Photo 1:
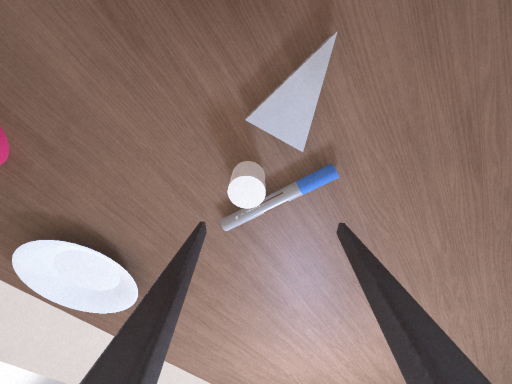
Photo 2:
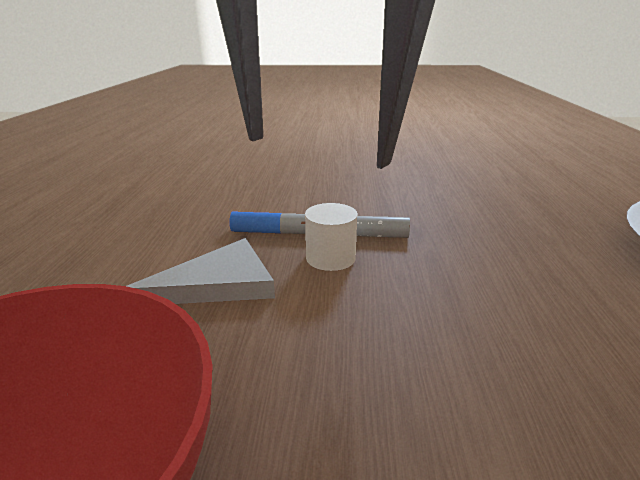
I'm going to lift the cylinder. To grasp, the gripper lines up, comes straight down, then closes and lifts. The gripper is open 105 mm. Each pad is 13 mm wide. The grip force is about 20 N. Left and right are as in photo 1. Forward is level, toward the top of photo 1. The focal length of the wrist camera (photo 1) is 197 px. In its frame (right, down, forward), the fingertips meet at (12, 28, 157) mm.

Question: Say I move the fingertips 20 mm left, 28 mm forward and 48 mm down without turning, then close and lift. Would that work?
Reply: No

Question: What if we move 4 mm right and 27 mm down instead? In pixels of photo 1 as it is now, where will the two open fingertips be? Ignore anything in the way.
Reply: (216, 207) and (331, 208)

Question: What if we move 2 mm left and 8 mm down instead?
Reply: (205, 220) and (331, 221)
